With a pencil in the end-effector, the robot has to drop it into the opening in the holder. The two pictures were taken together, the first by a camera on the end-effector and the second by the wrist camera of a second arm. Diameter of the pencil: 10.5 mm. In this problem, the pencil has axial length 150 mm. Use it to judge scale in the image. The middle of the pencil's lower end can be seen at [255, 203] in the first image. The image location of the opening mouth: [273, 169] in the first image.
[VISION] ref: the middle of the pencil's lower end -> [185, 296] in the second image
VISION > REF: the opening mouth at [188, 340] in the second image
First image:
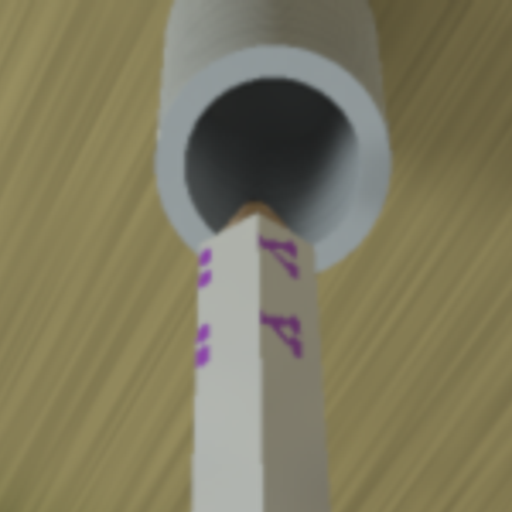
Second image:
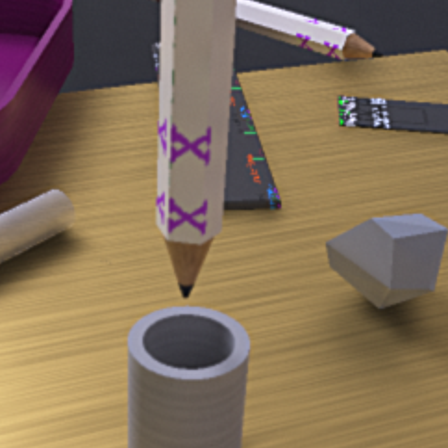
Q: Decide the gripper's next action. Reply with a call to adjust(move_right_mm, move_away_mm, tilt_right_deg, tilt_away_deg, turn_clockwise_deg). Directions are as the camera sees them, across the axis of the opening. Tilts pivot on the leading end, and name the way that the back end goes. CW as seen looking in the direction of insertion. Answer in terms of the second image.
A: adjust(0.9, -1.4, 0, 0, 0)
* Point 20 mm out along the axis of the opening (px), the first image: [274, 277]
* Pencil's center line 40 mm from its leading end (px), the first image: [259, 460]
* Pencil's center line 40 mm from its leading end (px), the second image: [196, 64]
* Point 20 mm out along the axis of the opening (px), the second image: [193, 238]
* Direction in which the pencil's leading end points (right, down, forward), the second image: [-0.05, 0.82, 0.57]
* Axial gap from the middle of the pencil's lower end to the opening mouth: 8.0 mm
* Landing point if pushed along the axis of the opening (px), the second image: [184, 335]
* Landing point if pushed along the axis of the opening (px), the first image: [255, 162]
